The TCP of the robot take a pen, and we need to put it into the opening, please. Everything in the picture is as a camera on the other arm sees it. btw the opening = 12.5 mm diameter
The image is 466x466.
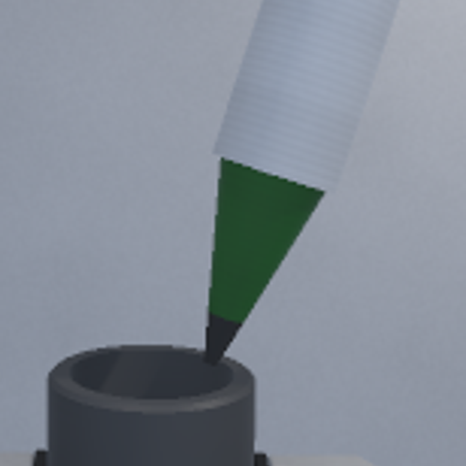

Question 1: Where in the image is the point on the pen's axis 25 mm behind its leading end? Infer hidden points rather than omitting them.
(316, 41)
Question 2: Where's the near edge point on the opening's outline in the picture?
(149, 399)
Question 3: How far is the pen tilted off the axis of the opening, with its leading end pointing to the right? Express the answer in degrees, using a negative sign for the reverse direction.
-17.2
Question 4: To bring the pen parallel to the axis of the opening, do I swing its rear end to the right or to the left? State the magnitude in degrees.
Left, 17.2°
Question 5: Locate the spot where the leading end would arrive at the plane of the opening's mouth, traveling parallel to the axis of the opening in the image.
(209, 382)
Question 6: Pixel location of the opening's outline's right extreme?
(234, 374)
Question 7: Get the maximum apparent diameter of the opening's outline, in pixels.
165 px
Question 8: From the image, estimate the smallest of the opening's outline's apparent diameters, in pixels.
50 px
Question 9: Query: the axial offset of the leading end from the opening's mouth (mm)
1.4 mm
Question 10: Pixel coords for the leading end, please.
(210, 363)
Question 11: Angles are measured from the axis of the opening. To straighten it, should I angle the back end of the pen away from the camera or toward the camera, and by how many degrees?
Toward the camera, 6.1 degrees
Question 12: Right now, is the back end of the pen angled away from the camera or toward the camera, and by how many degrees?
Away from the camera, 6.1 degrees
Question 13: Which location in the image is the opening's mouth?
(151, 372)
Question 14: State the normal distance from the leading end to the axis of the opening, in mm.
4.8 mm
